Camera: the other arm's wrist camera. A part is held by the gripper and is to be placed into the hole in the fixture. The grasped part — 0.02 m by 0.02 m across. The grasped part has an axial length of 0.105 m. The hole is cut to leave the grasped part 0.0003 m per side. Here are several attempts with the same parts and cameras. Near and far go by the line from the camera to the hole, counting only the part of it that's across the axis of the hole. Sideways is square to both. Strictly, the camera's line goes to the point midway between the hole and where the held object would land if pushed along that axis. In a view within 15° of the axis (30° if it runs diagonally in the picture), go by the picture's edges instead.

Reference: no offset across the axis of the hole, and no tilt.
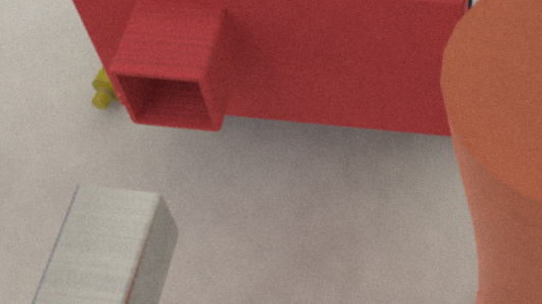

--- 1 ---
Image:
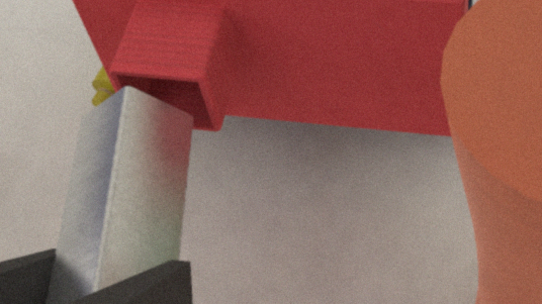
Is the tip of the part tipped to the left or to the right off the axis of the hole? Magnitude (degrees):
10° left
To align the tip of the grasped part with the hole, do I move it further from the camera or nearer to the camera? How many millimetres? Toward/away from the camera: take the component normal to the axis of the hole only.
0.4 mm further
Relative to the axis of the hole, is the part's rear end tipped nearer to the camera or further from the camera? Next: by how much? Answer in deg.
4° nearer
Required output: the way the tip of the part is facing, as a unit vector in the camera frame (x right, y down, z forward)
[-0.04, -0.78, 0.63]
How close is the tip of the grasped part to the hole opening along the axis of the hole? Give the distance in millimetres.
6.9 mm

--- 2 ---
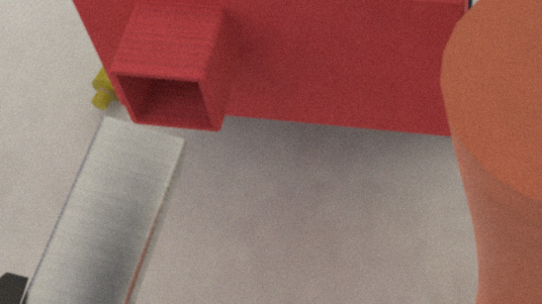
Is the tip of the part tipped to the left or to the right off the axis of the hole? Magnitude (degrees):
2° right
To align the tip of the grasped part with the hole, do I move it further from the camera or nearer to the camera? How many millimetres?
4.0 mm further
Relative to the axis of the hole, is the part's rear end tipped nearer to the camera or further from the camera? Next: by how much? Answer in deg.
3° further
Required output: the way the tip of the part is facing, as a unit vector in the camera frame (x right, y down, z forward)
[0.19, -0.79, 0.58]
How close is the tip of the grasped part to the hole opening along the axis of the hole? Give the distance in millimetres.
15.6 mm

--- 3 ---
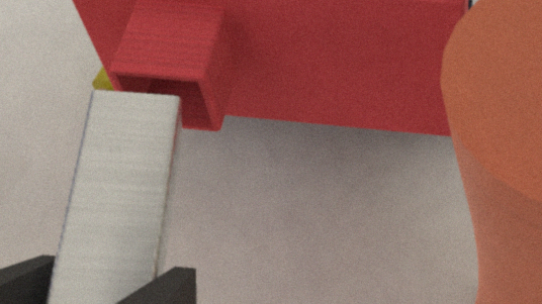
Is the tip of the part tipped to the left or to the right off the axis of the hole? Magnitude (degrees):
8° left
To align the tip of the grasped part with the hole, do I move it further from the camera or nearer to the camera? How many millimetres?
9.3 mm further
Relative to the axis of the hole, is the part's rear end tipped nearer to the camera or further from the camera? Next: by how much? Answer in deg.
4° nearer
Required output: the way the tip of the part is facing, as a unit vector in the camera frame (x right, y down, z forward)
[-0.02, -0.78, 0.63]
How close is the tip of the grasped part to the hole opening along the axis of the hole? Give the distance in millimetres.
11.5 mm

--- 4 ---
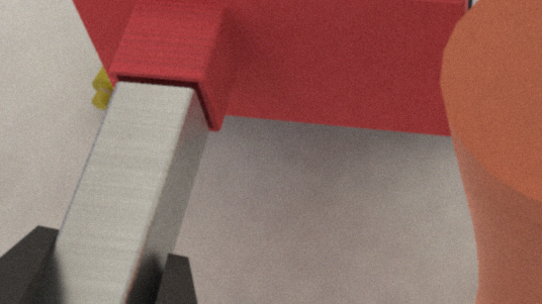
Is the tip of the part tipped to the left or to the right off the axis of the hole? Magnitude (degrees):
0°
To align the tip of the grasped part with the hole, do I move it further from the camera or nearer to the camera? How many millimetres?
0.0 mm
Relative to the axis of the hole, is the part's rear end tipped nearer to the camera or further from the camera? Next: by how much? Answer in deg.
0°
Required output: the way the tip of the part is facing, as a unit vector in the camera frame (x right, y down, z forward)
[0.14, -0.78, 0.61]
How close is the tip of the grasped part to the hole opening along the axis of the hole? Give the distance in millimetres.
1.8 mm

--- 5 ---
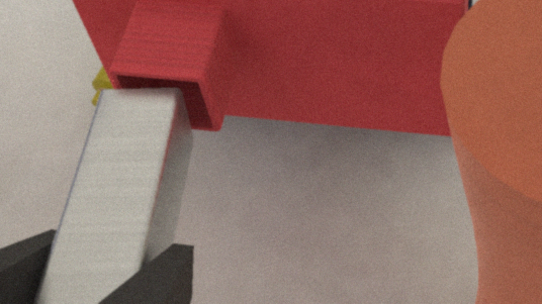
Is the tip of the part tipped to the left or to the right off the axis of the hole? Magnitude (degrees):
4° left
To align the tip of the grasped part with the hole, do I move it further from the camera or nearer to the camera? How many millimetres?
3.2 mm nearer
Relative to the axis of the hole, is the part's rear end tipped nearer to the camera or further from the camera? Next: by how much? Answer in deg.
12° nearer
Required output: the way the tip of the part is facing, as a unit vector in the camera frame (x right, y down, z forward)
[0.01, -0.66, 0.75]
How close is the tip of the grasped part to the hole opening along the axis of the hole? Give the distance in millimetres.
3.6 mm

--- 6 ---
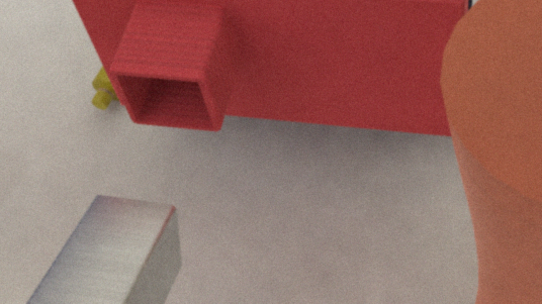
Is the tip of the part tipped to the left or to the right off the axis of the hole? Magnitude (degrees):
8° right
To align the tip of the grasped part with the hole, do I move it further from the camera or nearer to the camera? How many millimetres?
8.7 mm nearer
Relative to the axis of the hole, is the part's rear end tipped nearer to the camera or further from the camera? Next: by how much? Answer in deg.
21° nearer
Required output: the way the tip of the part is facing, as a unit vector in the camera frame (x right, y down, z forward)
[0.15, -0.48, 0.86]
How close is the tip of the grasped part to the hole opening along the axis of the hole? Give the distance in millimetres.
30.8 mm
